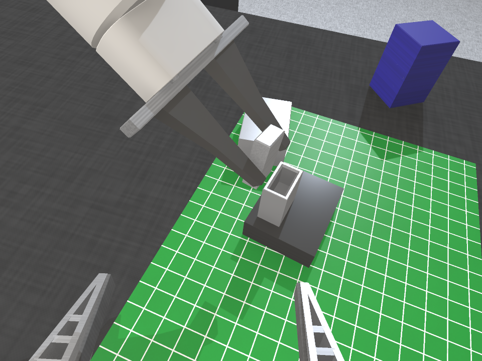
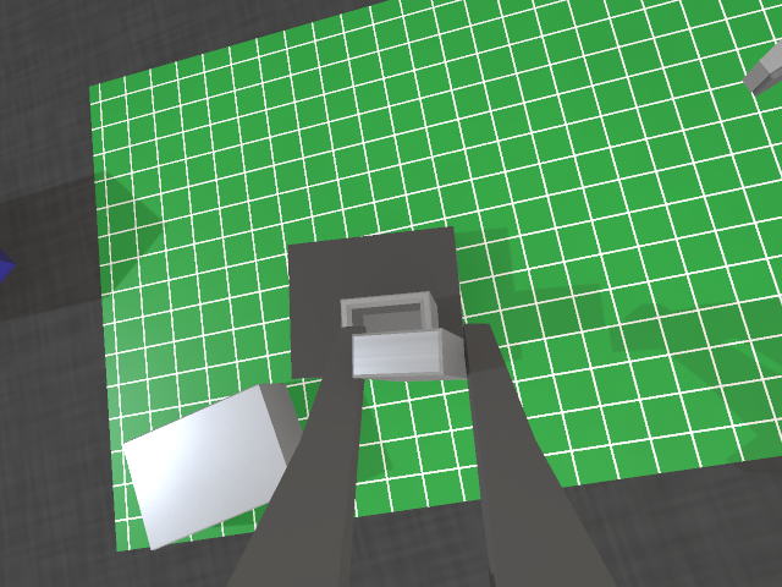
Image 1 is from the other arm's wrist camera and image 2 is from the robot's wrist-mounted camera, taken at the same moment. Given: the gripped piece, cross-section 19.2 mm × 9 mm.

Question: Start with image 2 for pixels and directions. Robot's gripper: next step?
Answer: Swing the gripped piece's rear end 11° right and 2° down in the image, pivoting on its tip. Roll it 2° counterclockwise, as seen from its rear end. Shift the gripped piece 14.6 mm left and 11.5 mm up in the image. Then push it straight in.
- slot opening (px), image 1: (283,179)
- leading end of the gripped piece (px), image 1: (256,177)
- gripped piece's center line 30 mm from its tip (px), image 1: (270,135)
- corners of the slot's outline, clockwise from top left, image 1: (283,165), (297,171), (284,194), (269,187)
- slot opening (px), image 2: (385,322)
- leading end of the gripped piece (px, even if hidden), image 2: (435,362)
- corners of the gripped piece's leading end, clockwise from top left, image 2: (402,349), (469,345), (471,376), (403,379)
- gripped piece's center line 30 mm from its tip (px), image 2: (395,353)
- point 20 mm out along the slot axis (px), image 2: (371,313)
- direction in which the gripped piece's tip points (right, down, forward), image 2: [0.35, 0.19, 0.92]
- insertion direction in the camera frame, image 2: [0.17, 0.16, 0.97]
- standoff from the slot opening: 8.7 mm
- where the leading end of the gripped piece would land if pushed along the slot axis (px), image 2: (438,363)
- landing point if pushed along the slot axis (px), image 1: (255,186)
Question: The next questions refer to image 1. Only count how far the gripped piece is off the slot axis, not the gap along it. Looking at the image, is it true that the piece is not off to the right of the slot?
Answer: Yes
